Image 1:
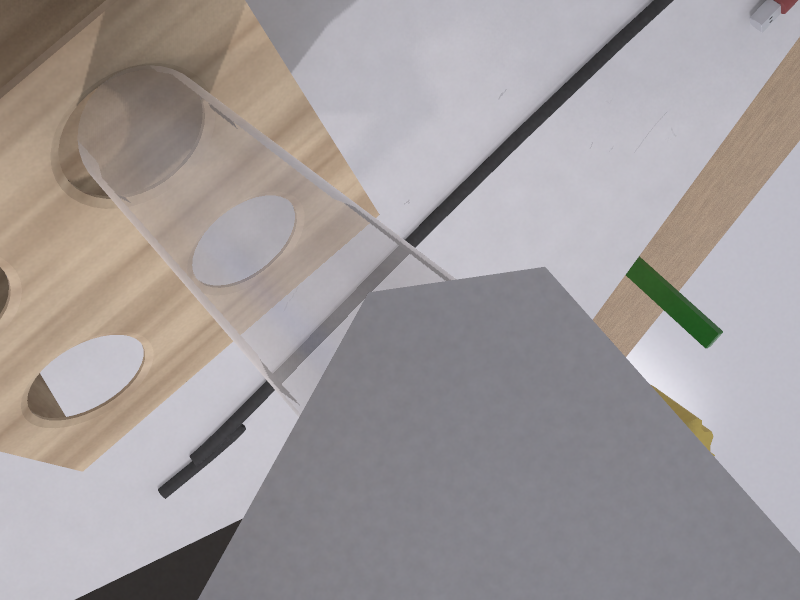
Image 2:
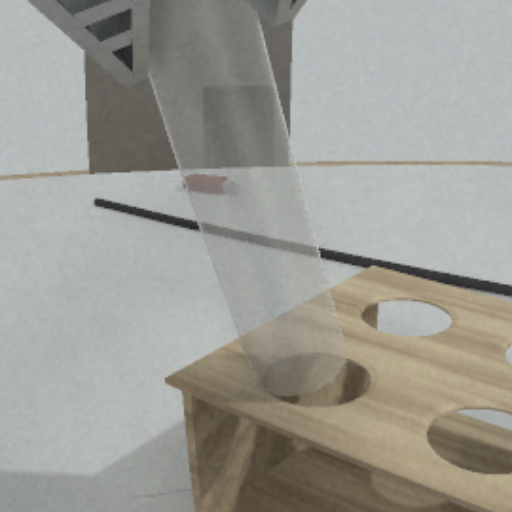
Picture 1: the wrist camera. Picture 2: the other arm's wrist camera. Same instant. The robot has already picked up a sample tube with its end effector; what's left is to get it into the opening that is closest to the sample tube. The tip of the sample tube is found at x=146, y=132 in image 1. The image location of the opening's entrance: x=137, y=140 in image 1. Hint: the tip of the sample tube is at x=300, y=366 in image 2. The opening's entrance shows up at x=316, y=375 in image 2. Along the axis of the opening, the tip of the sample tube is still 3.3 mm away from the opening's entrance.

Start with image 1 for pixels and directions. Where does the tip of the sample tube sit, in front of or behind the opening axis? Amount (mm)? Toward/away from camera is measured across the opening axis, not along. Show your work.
Image 1: tip at x=146, y=132, opening at x=137, y=140
Image 2: tip at x=300, y=366, opening at x=316, y=375
Let g be the gap along the axis, d the offset away from image 1's camera, and s the offset to the right in image 1
s ≈ 1.9 mm
In image 1 it looks -0.1 mm out along the axis: 0.72 g + 0.69 d - 0.01 s = -0.1
In image 2 it looks -3.8 mm across the axis (right is positive): 0.64 d - 0.77 s = -3.8
Solving: g = 3.4 mm, d = -3.7 mm
So: in front, 3.7 mm
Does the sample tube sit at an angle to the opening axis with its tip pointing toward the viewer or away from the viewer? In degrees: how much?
away, 17°
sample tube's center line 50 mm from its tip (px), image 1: x=295, y=271
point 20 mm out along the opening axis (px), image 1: x=196, y=213
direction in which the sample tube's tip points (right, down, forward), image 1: [-0.58, -0.49, 0.66]
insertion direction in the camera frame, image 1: [-0.61, -0.68, 0.41]
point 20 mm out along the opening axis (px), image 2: x=317, y=300
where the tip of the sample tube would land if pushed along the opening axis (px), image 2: x=300, y=378
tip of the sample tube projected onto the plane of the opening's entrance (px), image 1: x=137, y=120
